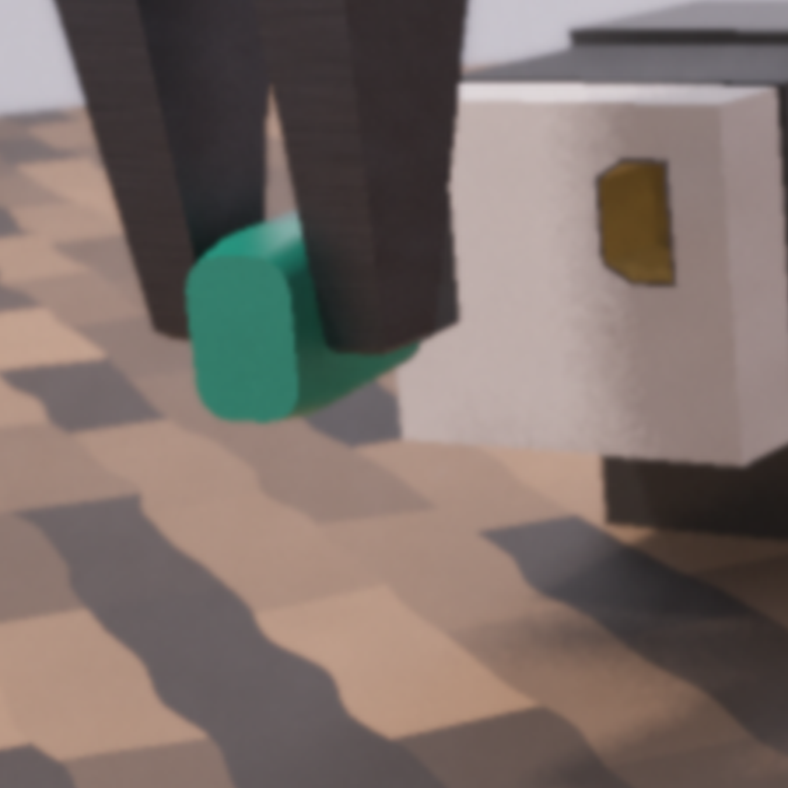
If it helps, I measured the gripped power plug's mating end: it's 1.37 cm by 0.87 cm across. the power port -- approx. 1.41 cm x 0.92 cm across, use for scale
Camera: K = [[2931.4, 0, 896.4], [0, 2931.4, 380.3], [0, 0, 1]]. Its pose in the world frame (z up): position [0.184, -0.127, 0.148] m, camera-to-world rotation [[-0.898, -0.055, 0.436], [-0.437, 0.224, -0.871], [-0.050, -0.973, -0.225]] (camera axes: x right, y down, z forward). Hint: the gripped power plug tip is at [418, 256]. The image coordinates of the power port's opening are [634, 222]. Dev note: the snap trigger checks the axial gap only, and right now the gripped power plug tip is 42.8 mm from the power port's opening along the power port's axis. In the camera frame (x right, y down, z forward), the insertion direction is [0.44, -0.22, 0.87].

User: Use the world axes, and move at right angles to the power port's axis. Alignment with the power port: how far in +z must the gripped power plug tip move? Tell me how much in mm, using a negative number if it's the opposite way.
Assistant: -4.0
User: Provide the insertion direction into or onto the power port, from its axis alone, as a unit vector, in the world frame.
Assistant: [0.00, -1.00, 0.00]
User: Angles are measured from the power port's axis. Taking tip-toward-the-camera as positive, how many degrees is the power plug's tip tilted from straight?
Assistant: -11 degrees
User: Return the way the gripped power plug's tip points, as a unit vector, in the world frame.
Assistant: [0.19, -0.98, 0.00]
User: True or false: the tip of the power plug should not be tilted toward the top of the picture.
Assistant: True
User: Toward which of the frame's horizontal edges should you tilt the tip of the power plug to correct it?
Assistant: Toward the bottom edge
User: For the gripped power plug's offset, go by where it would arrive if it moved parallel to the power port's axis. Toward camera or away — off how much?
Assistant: 1.0 mm toward the camera.
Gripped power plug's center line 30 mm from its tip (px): [288, 318]
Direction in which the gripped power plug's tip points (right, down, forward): [0.26, -0.23, 0.94]
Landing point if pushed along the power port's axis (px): [630, 187]
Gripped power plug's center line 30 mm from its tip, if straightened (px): [235, 315]
